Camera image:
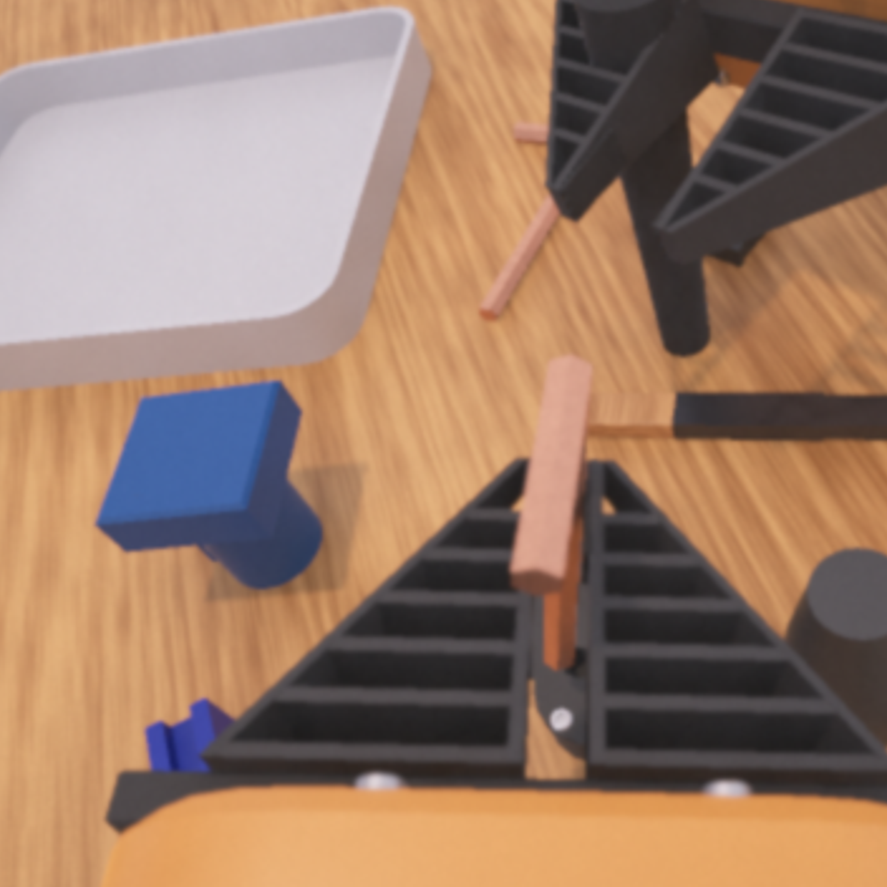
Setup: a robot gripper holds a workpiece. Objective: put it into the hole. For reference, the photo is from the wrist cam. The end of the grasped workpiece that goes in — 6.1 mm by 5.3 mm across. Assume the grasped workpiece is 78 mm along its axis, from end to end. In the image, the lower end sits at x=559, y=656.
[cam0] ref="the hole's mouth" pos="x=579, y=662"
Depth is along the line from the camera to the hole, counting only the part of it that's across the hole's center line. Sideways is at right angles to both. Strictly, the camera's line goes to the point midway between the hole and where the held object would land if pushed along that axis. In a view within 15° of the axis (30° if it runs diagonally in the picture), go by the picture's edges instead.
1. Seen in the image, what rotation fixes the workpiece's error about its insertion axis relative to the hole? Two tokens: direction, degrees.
anticlockwise 10

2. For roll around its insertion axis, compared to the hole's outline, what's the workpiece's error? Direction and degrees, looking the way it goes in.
Clockwise 10°

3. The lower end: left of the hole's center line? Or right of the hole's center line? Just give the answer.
Left

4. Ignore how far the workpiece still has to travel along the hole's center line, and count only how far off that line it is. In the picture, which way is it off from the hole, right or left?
left

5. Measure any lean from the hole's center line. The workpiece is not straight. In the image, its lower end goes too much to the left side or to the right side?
left

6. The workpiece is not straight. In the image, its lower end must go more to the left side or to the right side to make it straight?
right

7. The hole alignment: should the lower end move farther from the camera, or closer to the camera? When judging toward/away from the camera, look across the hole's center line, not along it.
Farther

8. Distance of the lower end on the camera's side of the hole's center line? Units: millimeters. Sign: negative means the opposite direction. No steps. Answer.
+3
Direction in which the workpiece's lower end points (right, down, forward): [-0.04, 0.59, 0.80]
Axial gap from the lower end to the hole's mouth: 12 mm
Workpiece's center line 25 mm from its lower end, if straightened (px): x=524, y=591
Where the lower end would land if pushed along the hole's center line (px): x=573, y=682
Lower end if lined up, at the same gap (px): x=566, y=636
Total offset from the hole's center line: 4 mm
